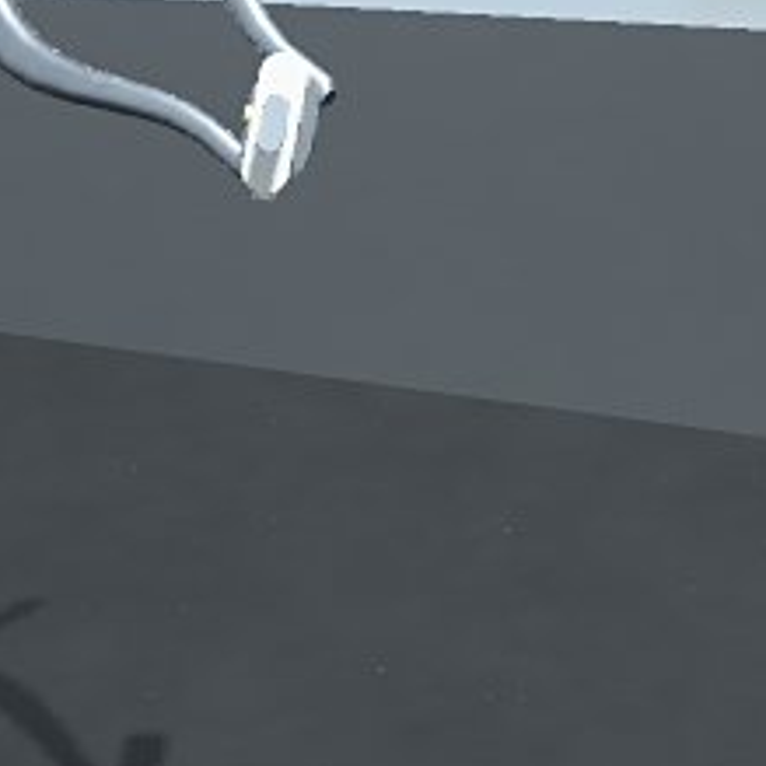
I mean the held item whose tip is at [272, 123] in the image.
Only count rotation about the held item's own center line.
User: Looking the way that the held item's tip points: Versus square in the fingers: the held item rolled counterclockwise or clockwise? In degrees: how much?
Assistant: 31 degrees clockwise
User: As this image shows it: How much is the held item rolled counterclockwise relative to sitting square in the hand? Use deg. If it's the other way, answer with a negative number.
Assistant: 31
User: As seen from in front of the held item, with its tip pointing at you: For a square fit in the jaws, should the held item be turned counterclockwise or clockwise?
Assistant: clockwise
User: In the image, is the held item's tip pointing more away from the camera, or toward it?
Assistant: toward
